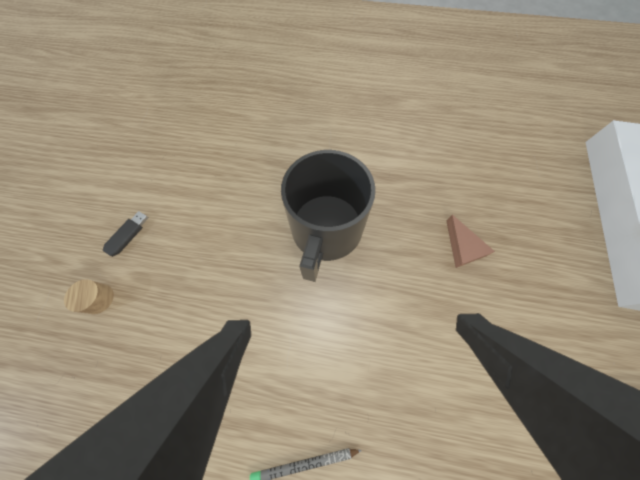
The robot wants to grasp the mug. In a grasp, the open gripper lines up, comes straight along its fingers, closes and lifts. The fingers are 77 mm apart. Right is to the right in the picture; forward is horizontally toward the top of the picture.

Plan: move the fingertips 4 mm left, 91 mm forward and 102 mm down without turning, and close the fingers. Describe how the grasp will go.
It's held firmly, and lifts cleanly.
